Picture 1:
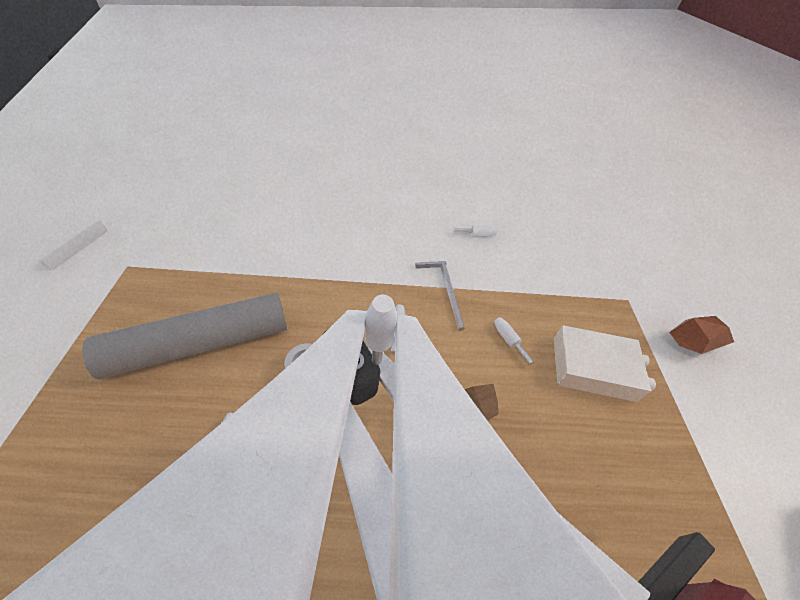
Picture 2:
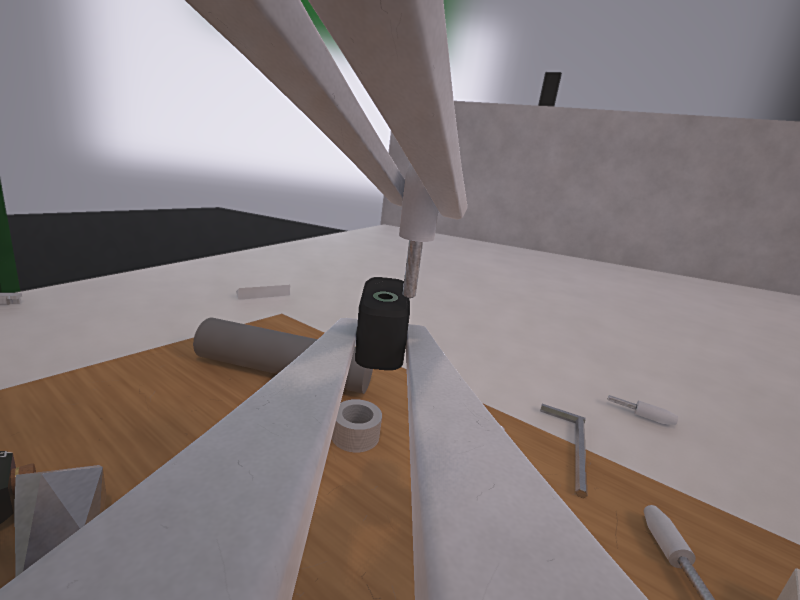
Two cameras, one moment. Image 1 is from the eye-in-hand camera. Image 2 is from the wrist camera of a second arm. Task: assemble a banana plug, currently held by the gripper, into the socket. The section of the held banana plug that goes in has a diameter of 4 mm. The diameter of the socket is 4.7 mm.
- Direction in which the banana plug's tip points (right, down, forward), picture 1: [-0.09, 0.57, 0.82]
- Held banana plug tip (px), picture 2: x=408, y=296
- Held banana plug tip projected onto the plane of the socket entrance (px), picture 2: x=407, y=306
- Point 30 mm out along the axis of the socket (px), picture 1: x=354, y=322
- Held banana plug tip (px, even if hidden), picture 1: x=376, y=360
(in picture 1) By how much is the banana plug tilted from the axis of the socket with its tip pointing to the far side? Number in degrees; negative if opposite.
0.0
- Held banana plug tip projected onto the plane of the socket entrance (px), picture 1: x=376, y=364
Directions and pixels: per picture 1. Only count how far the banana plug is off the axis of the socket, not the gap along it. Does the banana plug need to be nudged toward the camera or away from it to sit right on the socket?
Away from it
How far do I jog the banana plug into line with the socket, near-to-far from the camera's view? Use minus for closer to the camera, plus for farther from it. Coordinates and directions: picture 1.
+1 mm
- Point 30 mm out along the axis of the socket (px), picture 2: x=395, y=199
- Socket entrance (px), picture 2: x=385, y=296
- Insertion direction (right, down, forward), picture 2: [-0.11, 0.92, 0.38]
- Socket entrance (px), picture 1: x=354, y=360
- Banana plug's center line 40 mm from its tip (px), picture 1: x=382, y=305
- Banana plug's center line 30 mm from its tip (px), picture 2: x=422, y=192
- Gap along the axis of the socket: 3 mm
